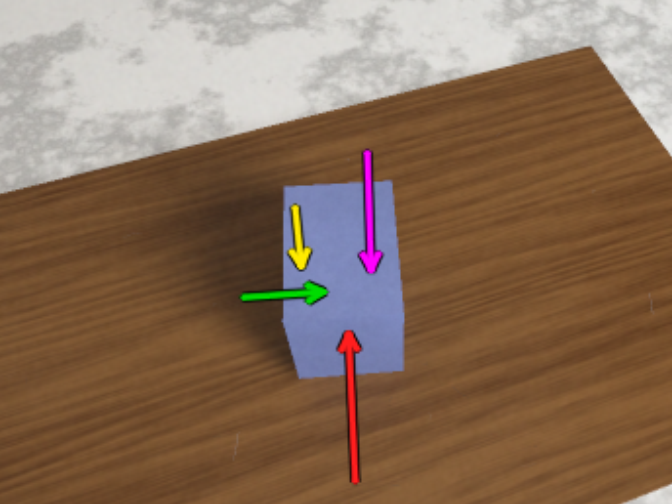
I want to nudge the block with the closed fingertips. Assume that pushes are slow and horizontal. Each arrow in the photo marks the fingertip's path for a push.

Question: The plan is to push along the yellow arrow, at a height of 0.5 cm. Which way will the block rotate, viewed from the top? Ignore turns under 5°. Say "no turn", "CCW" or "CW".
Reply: CCW
